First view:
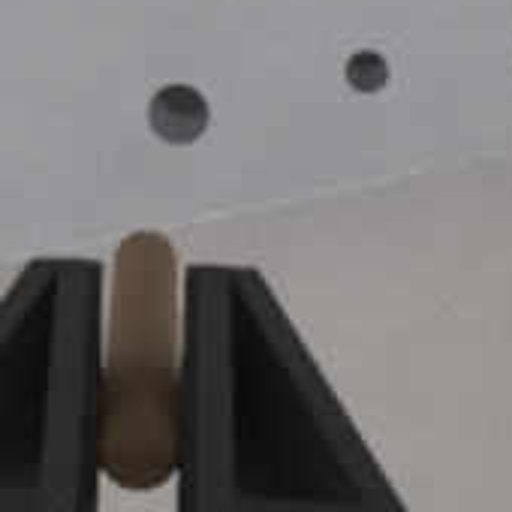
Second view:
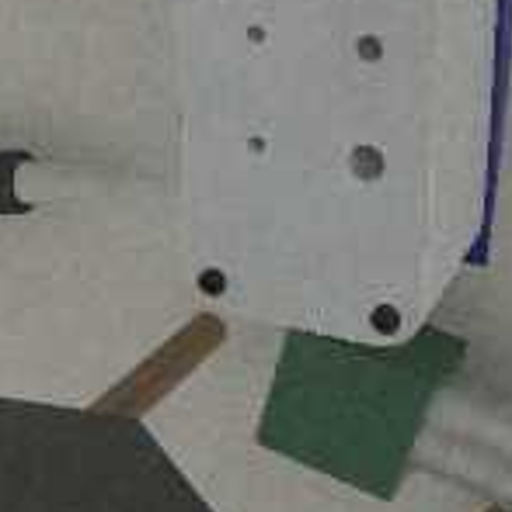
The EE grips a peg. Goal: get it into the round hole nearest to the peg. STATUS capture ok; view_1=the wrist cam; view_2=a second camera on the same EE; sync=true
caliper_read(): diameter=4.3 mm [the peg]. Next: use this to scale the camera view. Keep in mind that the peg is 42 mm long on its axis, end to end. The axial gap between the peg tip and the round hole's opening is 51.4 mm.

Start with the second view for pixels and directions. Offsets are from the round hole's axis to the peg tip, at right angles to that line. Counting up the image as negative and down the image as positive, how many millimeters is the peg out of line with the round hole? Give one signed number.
-1 mm

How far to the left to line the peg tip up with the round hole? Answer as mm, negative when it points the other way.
0

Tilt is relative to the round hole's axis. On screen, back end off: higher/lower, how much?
Higher, 4°

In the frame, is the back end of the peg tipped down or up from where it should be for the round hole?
up
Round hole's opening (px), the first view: (178, 114)
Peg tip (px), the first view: (145, 260)
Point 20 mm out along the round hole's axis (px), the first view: (164, 161)
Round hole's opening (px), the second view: (366, 163)
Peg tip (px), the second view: (211, 327)
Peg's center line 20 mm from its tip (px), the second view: (118, 409)
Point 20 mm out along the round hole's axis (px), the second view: (315, 219)
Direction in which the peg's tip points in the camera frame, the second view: [0.55, -0.30, 0.78]
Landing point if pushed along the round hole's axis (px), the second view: (368, 158)
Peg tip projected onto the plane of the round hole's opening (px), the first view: (186, 115)
